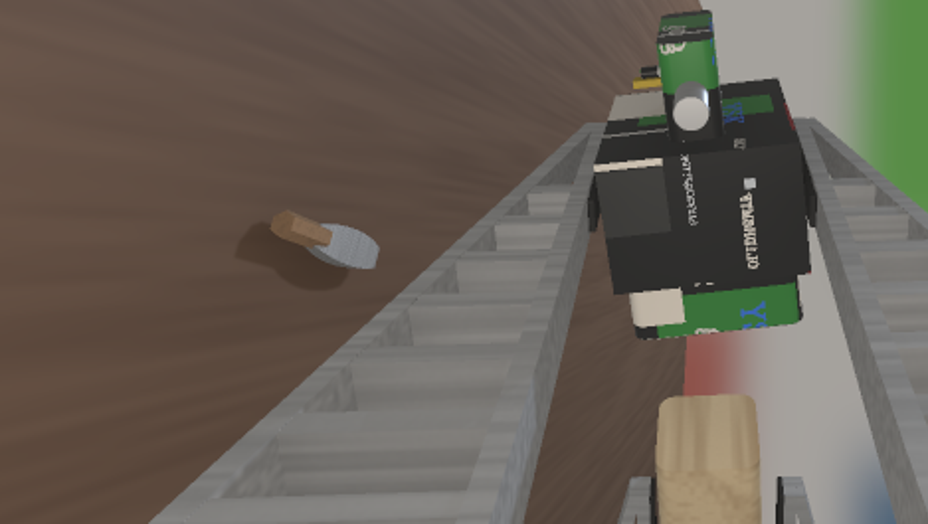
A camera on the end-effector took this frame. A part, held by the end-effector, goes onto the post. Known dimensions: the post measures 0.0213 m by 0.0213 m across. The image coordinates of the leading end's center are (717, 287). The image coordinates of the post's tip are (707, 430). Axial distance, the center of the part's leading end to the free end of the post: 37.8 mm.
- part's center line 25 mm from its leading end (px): (702, 167)
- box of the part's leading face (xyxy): [634, 241, 804, 342]
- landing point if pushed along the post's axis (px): (723, 448)
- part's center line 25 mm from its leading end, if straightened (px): (712, 167)
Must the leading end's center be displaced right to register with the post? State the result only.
no
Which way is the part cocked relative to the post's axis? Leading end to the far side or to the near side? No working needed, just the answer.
near side
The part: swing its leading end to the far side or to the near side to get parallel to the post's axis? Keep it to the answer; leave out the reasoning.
far side
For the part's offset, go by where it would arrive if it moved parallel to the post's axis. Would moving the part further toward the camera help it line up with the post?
No
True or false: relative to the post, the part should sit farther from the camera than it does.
True
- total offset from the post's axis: 6.2 mm
